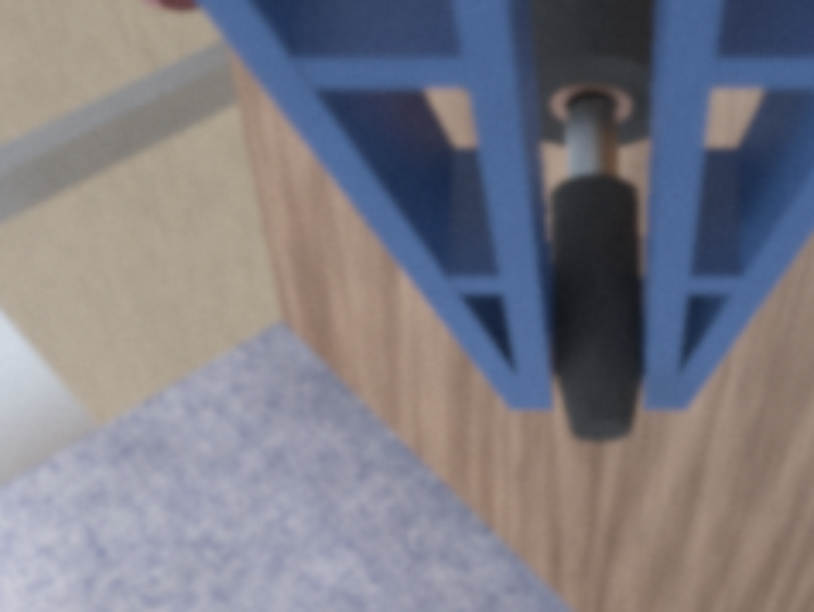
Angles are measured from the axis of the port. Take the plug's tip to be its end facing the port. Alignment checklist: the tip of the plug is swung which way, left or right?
left
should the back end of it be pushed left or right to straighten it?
left
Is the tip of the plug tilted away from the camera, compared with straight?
Yes
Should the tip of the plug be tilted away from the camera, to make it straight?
No
